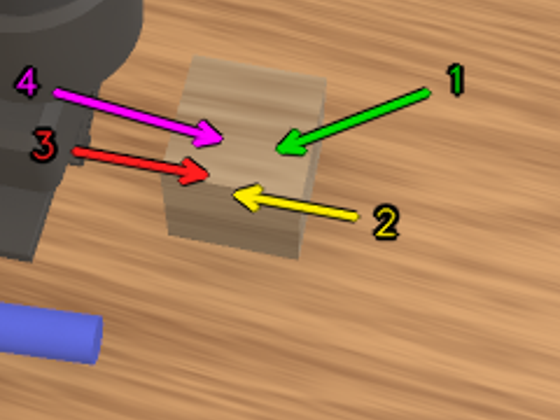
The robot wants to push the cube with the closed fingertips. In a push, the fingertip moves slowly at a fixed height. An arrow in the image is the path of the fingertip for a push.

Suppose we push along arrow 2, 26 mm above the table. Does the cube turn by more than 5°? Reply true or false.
true
